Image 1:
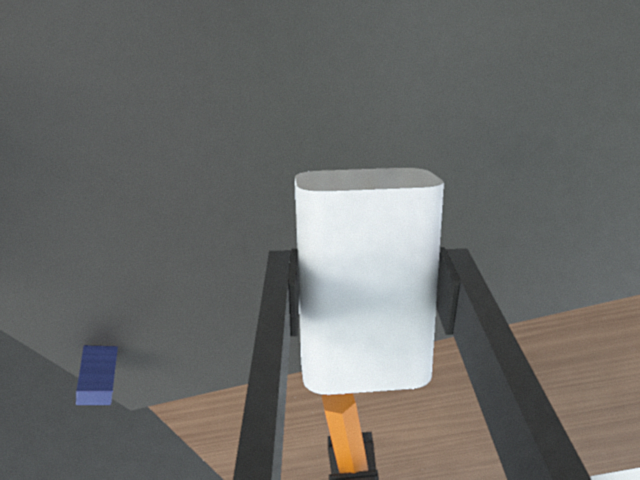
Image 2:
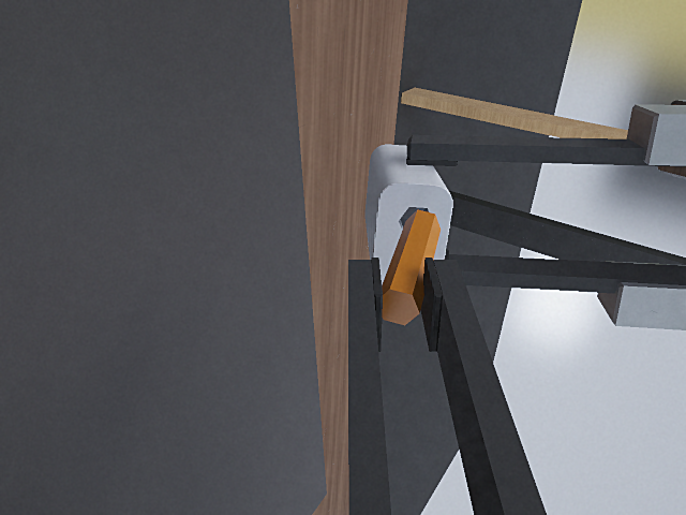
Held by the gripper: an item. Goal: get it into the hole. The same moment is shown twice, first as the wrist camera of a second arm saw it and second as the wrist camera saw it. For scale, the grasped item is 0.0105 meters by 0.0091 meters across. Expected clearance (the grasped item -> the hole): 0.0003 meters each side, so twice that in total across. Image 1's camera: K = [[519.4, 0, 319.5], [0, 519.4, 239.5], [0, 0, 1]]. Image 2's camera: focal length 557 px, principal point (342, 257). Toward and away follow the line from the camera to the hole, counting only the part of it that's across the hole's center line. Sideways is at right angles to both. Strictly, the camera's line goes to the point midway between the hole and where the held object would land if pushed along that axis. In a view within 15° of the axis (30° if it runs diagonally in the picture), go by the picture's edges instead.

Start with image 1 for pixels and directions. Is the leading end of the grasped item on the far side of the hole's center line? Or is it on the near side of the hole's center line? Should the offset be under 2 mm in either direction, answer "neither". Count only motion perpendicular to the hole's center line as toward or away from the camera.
neither

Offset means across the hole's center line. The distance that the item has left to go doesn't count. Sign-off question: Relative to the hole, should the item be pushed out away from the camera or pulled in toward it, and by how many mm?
Out away from the camera, 1.0 mm

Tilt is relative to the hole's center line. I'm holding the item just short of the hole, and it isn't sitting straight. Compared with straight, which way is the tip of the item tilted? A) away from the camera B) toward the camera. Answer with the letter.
B

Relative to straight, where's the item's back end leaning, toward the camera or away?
It's leaning away from the camera.

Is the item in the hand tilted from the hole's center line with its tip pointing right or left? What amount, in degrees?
Left, 7 degrees

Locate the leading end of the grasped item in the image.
(338, 399)

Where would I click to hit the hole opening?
(345, 370)

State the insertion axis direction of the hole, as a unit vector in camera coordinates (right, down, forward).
[-0.02, -0.94, -0.33]

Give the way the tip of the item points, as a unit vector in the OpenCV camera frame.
[-0.16, -0.81, -0.57]

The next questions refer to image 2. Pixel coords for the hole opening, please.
(416, 222)

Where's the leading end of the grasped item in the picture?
(423, 225)

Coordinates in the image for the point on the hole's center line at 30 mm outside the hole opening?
(430, 261)

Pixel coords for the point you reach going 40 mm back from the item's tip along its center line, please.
(398, 304)

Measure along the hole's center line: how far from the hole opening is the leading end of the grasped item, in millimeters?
8.9 mm

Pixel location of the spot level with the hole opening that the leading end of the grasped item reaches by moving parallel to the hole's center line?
(419, 215)

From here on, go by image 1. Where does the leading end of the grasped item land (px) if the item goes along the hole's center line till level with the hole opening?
(338, 372)

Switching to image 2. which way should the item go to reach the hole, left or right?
left

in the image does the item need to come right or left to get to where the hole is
left
